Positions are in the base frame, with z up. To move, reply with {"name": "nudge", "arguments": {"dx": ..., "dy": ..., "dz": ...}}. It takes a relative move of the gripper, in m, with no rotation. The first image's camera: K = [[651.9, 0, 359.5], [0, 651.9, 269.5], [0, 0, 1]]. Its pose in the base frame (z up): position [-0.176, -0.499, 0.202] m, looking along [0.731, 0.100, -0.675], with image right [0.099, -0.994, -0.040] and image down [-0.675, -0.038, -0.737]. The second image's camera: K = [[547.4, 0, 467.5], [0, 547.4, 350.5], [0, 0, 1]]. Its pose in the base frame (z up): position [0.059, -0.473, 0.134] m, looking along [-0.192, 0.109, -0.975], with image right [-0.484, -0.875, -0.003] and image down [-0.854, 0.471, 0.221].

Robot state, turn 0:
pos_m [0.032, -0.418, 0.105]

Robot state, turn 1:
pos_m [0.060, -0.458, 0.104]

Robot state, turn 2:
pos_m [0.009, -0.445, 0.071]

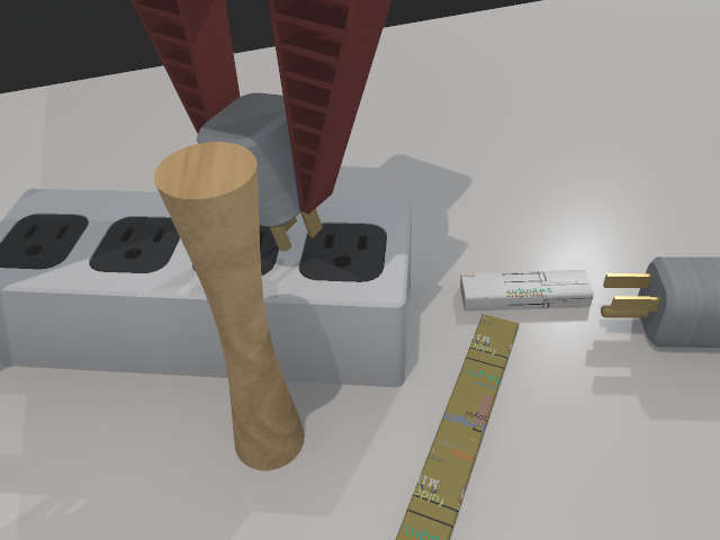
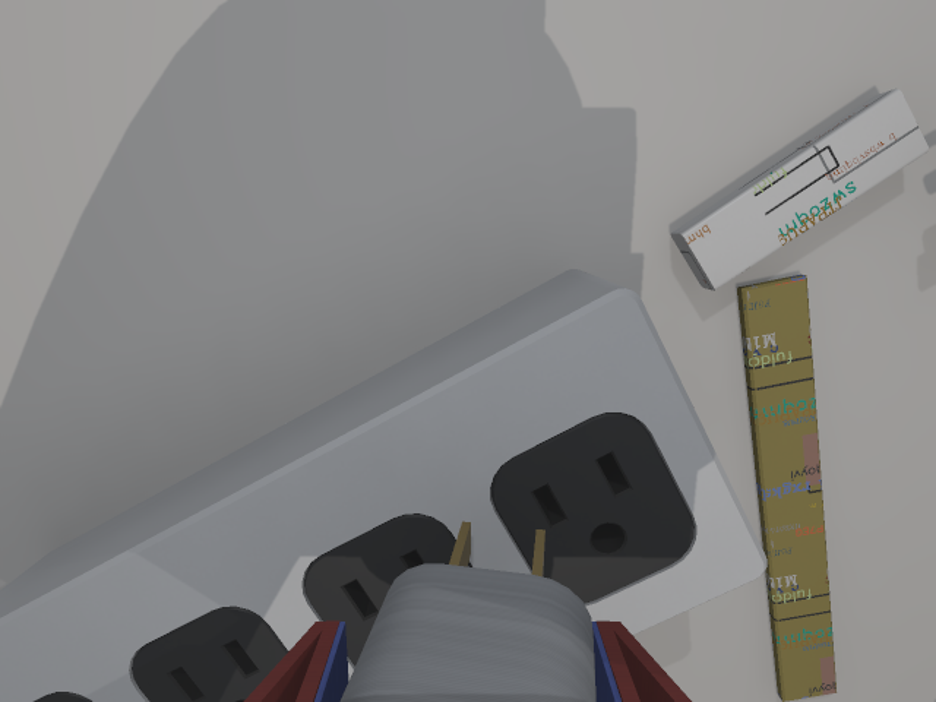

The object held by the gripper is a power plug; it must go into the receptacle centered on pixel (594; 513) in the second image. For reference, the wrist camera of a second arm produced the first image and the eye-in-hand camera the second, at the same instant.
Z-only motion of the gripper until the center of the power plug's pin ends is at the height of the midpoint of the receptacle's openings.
{"name": "nudge", "arguments": {"dx": 0.000, "dy": 0.000, "dz": -0.004}}
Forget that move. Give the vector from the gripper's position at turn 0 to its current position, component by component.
[-0.023, -0.027, -0.034]
